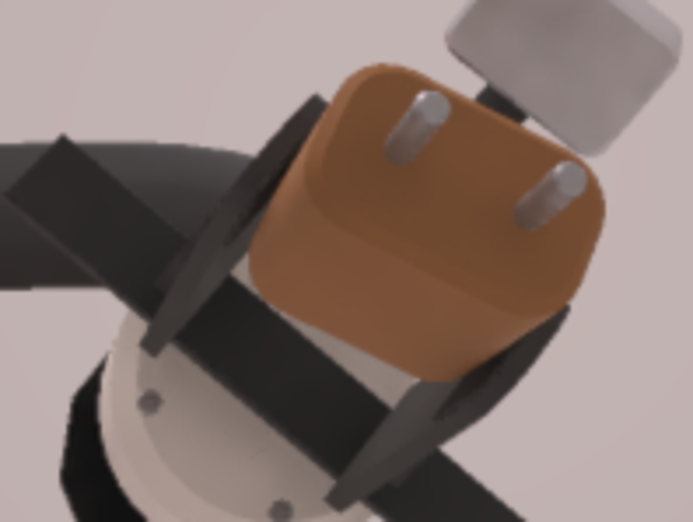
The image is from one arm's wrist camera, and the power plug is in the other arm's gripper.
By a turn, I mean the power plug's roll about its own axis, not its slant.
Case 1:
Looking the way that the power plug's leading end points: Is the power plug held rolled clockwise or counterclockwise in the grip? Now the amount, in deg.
14° clockwise

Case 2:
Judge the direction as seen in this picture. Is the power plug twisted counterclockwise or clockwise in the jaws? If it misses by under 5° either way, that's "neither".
counterclockwise

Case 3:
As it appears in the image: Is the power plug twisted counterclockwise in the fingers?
yes

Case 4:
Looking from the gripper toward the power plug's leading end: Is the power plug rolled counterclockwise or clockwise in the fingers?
clockwise
